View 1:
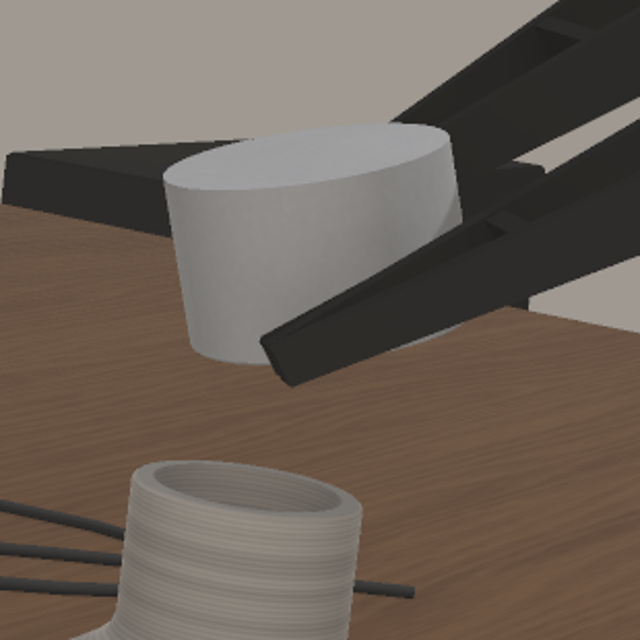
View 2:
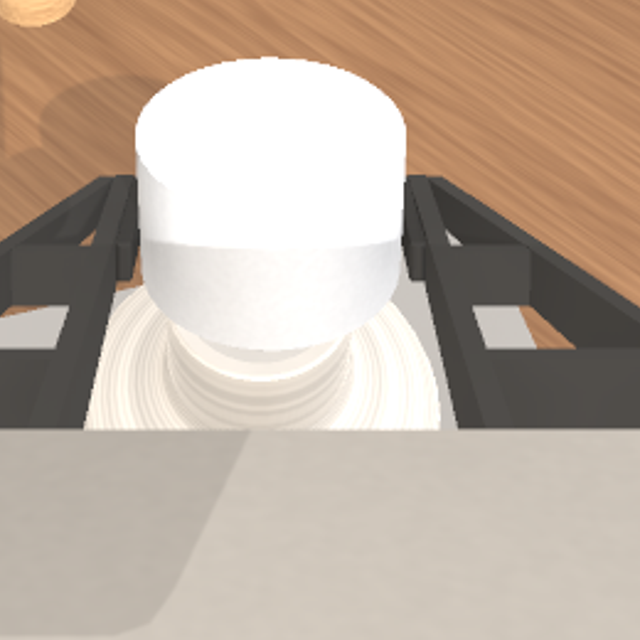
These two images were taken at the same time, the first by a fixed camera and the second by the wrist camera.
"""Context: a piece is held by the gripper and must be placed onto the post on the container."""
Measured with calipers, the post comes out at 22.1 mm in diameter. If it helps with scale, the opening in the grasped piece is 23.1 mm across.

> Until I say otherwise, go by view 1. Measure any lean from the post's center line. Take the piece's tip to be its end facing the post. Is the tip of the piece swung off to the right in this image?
Yes.

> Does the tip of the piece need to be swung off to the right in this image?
No.

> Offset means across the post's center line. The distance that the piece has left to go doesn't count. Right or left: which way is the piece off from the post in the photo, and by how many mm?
Right, 6.2 mm

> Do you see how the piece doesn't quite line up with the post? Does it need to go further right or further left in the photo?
It needs to go further left.

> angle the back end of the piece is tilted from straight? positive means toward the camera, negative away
+6°

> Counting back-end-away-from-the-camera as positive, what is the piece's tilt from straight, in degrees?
-6 degrees

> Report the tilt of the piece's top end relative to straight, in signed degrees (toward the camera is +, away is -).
+6°

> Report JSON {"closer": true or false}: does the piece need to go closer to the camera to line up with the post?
{"closer": true}
